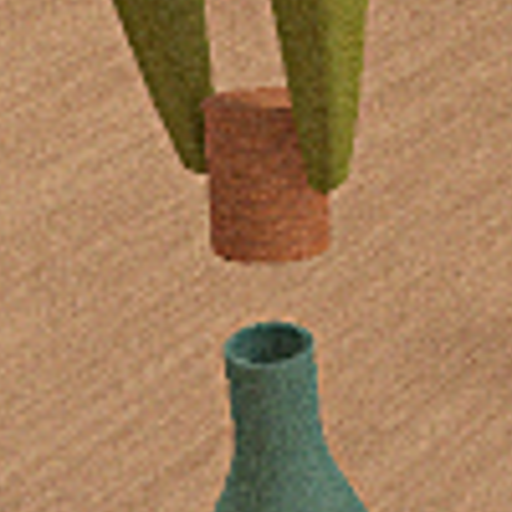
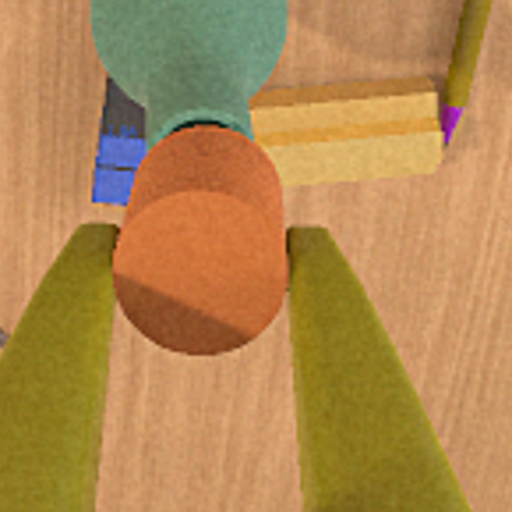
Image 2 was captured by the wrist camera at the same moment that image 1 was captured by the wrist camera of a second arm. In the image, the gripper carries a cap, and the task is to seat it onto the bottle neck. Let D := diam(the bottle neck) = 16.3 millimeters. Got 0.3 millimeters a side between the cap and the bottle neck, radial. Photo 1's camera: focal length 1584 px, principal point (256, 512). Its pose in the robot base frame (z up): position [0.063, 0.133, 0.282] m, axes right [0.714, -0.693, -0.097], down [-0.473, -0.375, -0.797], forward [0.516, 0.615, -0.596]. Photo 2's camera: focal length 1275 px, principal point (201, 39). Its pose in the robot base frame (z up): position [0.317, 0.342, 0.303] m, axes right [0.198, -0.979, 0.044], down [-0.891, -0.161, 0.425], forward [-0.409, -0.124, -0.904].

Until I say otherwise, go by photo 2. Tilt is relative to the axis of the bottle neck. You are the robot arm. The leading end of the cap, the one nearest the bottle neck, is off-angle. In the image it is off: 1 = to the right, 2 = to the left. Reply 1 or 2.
1
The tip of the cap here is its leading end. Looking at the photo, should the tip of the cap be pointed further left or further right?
It should be pointed further left.
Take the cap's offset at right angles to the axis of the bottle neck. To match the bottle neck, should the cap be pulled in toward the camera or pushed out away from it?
Pushed out
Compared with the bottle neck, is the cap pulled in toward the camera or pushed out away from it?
Pulled in
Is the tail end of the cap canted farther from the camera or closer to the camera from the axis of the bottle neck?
closer
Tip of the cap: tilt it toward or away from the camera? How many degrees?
Toward, 12°
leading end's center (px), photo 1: (271, 248)
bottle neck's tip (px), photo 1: (268, 343)
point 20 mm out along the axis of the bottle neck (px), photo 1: (257, 241)
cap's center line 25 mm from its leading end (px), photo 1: (265, 100)
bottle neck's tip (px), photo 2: (201, 158)
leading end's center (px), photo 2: (207, 198)
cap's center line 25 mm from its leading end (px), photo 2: (199, 272)
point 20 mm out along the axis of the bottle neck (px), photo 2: (208, 234)
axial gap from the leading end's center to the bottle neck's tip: 17 mm
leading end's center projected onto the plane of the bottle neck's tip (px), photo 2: (201, 136)
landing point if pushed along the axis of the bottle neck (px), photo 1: (279, 333)
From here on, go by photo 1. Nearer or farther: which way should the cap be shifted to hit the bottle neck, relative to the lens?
Nearer
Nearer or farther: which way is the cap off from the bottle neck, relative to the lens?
Farther
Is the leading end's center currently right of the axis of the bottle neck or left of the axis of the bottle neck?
right
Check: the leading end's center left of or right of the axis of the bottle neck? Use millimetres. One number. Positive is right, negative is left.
+2
